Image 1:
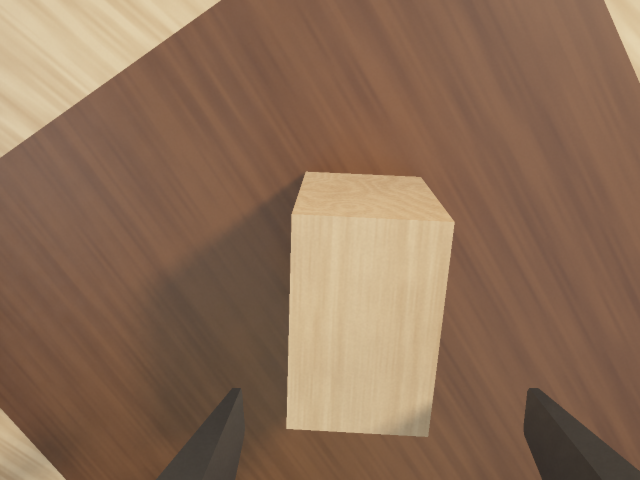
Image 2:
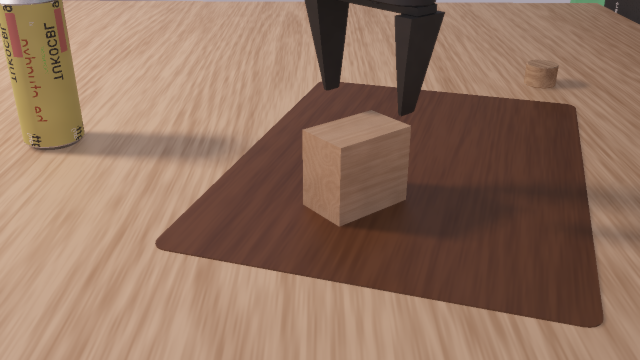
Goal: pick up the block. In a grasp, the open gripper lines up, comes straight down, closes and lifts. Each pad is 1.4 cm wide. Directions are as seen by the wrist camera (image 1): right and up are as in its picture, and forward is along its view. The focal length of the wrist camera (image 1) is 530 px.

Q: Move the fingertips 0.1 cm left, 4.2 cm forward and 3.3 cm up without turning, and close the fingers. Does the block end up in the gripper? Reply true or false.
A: true
